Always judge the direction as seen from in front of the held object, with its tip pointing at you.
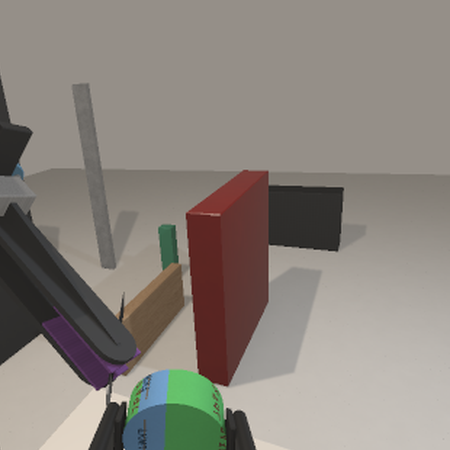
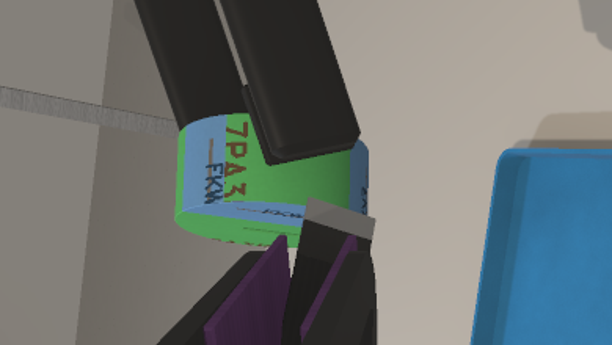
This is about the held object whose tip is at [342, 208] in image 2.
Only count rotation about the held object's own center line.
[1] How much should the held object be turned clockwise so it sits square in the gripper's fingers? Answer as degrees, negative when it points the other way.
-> 30
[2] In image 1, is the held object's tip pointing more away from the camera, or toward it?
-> Toward
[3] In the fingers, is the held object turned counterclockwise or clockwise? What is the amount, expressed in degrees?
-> Counterclockwise, 30°
